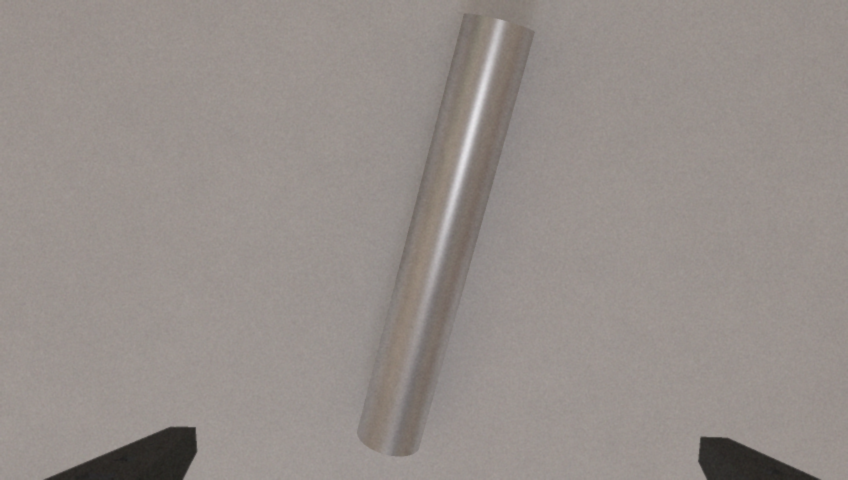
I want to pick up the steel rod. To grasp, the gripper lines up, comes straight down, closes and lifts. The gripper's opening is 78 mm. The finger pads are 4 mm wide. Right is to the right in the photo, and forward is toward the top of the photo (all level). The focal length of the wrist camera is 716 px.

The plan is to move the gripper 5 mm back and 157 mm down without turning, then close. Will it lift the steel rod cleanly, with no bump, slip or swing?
No
